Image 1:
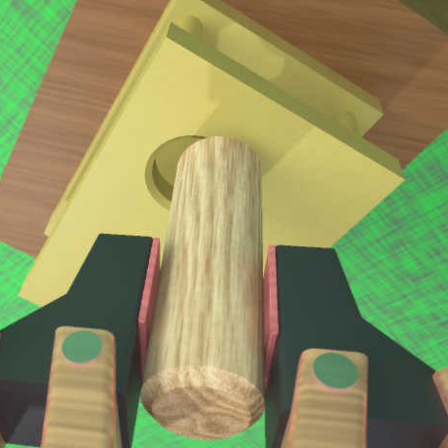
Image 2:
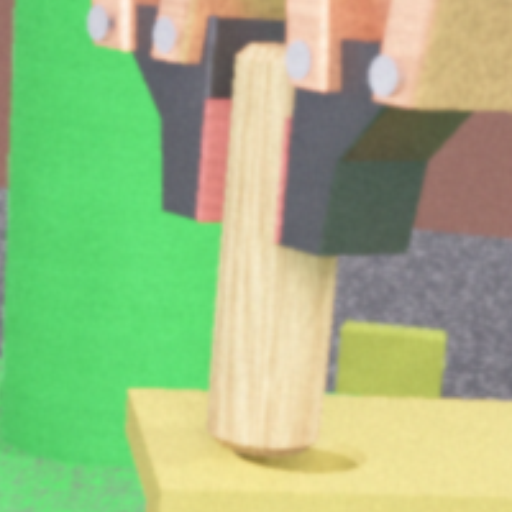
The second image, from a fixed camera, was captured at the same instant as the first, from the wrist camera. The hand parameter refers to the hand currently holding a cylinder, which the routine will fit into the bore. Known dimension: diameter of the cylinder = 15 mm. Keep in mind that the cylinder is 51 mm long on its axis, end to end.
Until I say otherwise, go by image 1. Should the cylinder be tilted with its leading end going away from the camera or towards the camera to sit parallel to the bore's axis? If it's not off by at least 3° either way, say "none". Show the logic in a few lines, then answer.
If it were straight, the cylinder would be seen about 33° from end-on
It's seen about 34° from end-on
Its back end leans 34 - 33 = 1° away from the camera, so its leading end points towards the camera
Final answer: none
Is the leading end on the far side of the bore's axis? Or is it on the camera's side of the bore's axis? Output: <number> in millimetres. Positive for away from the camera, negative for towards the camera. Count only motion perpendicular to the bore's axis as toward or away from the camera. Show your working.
Image 1: leading end at [219, 167], bore at [192, 178]
Image 2: leading end at [261, 444], bore at [300, 453]
Let g be the gap along the axis, d the offset away from image 1's camera, and s the offset to the right in image 1
s ≈ 4.6 mm
In image 1 it looks -2.4 mm out along the axis: 0.56 g + 0.83 d - 0.03 s = -2.4
In image 2 it looks 0.8 mm out along the axis: 0.96 g + 0.17 d + 0.22 s = 0.8
Solving: g = 0.3 mm, d = -2.9 mm
Final answer: -2.9
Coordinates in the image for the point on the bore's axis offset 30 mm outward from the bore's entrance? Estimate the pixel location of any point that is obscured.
[176, 292]
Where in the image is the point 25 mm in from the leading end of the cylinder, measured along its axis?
[211, 263]
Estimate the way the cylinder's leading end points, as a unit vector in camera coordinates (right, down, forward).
[0.15, -0.70, 0.69]
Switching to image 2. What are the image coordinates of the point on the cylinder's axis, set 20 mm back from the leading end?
[275, 295]
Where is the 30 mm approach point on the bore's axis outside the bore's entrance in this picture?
[318, 226]
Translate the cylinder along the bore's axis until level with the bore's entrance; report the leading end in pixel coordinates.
[261, 446]
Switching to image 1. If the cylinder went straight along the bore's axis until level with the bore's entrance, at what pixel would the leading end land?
[219, 167]
